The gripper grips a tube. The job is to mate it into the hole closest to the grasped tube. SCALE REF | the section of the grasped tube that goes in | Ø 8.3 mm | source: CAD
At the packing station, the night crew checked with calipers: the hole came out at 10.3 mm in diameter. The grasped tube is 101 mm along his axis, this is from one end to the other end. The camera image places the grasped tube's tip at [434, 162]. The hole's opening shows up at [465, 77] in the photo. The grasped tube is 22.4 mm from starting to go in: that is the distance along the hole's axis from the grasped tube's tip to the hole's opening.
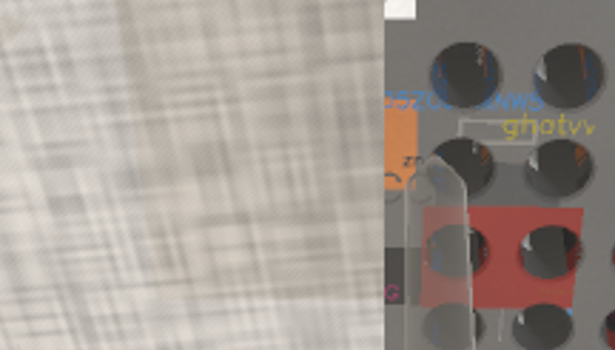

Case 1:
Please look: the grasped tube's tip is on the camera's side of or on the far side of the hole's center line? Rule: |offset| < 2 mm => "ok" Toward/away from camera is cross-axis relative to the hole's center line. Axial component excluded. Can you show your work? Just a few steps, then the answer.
Tip at [434, 162], hole at [465, 77]
Gap along the axis ≈ 22.4 mm
Pushed straight in, it lands at [431, 77]
Its miss has a component of 2.1 px towards the camera
Scale that way ≈ 6.38 px/mm
Offset = 2.1 / 6.38 = 0.3 mm
So: ok
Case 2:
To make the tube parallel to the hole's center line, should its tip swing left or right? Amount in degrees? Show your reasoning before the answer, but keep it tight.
Tip at [434, 162]
30 mm back along its center line: [439, 296]
If it were straight, that would be at [439, 296]
The difference has a component of 0.0 px right
At about 8.09 px/mm, that's 0.0 / 8.09 = 0.0 mm
Its back end leans asin(0.0 / 30) = 0° that way
So: 0 degrees
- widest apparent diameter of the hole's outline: 70 px
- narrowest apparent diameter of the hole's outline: 65 px
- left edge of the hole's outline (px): [430, 79]
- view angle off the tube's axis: 32 degrees
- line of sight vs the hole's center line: 29 degrees
